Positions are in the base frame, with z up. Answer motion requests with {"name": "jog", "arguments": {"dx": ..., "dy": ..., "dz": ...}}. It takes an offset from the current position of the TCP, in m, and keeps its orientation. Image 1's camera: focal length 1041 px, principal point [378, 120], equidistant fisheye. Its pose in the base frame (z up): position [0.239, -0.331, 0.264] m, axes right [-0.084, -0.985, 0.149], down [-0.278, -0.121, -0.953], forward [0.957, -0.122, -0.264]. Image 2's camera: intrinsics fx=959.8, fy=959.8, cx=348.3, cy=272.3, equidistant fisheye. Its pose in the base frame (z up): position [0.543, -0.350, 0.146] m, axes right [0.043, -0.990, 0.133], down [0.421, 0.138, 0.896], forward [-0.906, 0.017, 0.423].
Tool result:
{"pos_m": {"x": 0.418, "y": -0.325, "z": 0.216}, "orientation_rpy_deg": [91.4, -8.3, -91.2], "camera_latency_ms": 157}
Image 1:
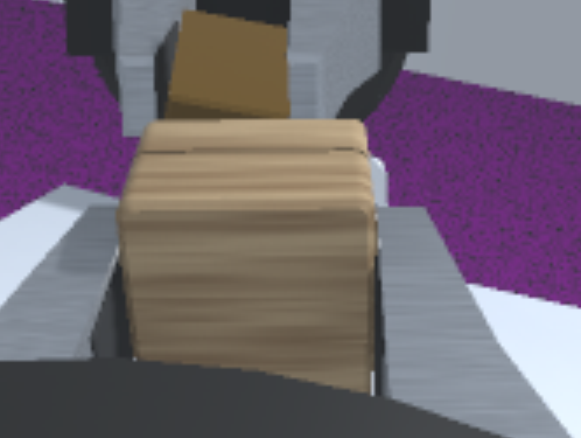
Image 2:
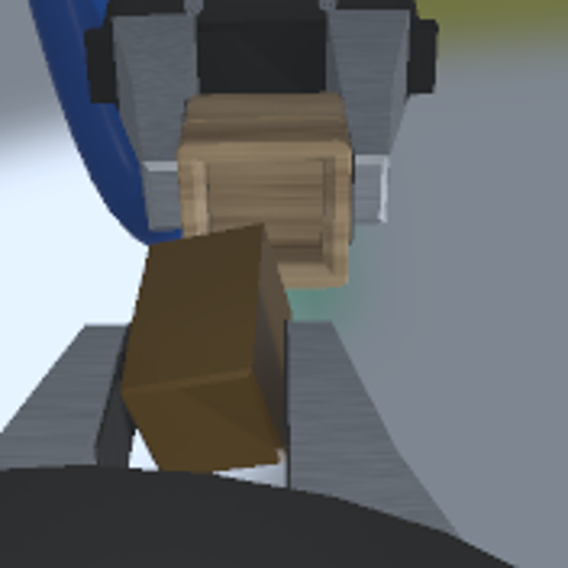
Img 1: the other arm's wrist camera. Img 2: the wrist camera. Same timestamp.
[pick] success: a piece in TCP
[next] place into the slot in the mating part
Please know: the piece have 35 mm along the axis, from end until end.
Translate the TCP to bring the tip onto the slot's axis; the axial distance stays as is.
{"name": "jog", "arguments": {"dx": 0.000, "dy": -0.007, "dz": 0.001}}
